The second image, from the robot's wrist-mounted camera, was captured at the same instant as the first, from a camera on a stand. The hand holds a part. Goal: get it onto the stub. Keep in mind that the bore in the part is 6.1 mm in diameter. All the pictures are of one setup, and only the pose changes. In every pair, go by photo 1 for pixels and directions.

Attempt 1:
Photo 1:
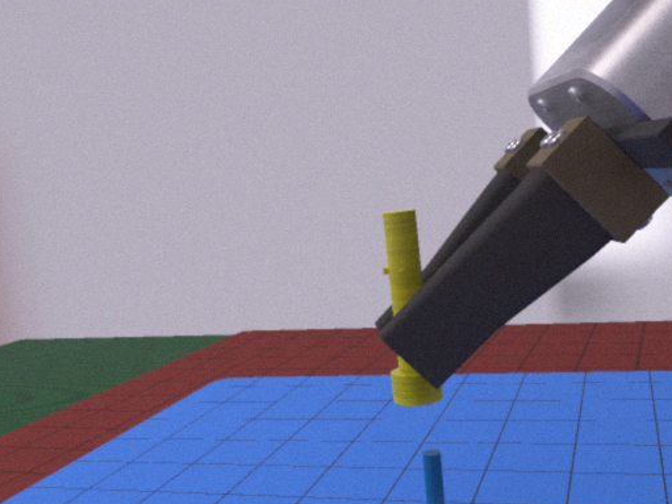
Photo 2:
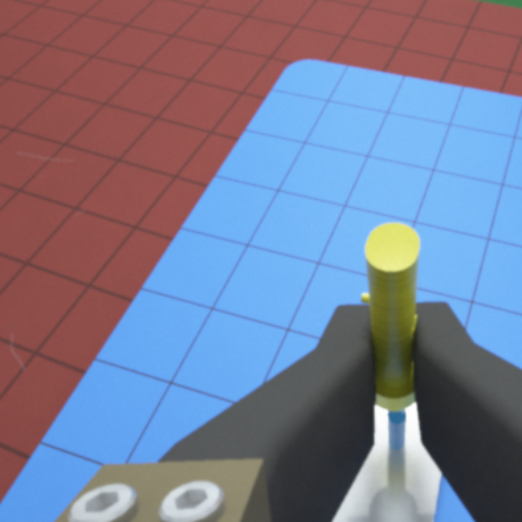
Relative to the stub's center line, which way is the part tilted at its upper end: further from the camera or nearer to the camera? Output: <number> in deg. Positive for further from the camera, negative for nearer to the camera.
0
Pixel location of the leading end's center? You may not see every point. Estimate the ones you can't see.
(418, 399)
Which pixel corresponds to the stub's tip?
(431, 452)

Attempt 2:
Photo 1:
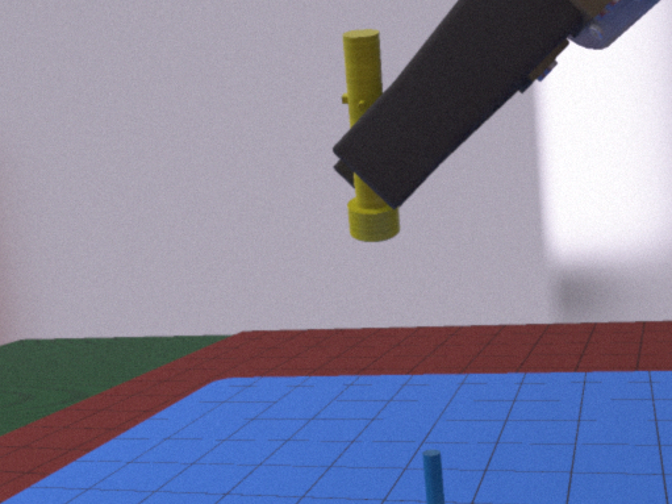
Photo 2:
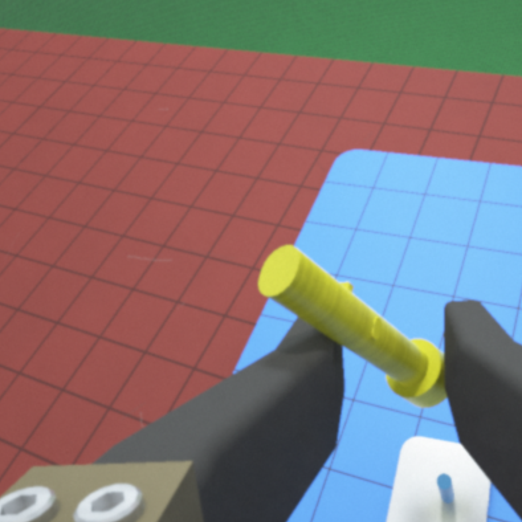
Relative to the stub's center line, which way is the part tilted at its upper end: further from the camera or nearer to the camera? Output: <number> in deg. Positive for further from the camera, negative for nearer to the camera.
-22
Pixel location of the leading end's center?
(374, 231)
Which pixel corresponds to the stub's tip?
(431, 452)

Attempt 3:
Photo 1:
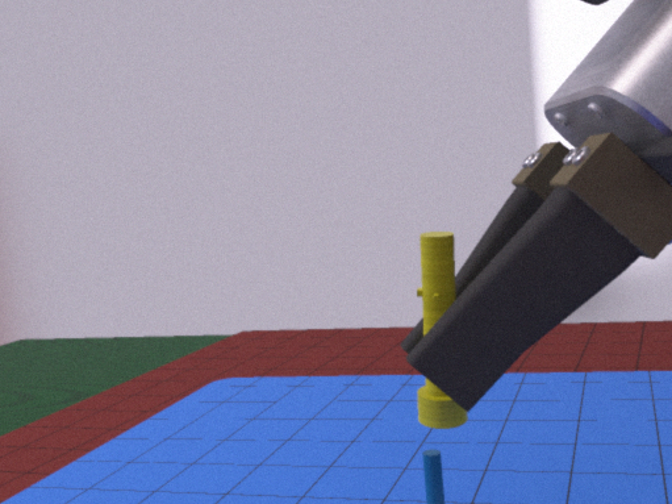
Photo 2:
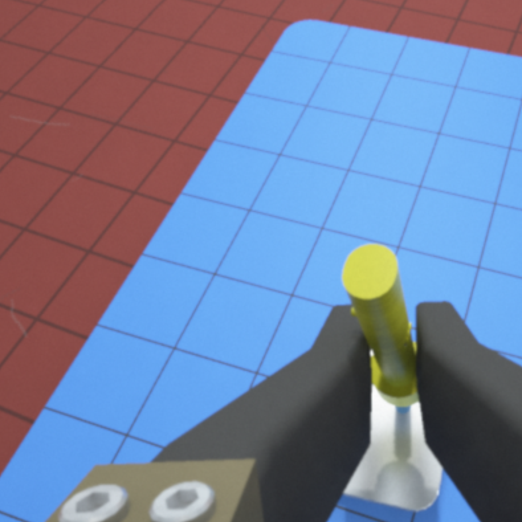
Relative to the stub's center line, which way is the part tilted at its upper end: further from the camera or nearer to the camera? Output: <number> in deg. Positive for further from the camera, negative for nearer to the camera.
-6
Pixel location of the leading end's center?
(443, 419)
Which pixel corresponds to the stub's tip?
(431, 452)

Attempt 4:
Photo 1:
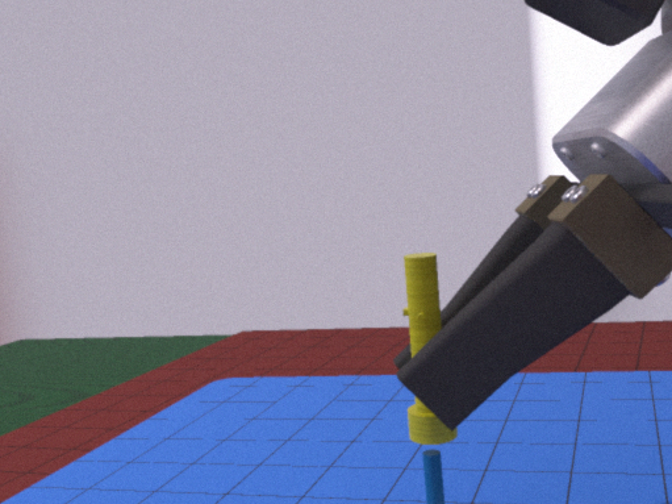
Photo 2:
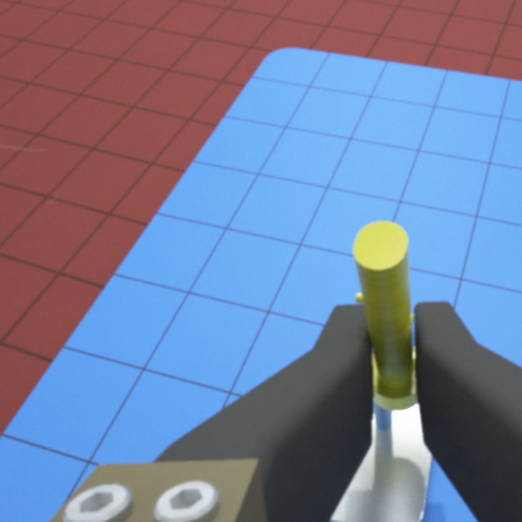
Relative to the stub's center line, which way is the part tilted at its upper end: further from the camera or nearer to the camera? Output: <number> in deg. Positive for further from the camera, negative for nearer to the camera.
-3
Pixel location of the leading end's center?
(433, 436)
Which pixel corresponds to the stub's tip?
(431, 452)
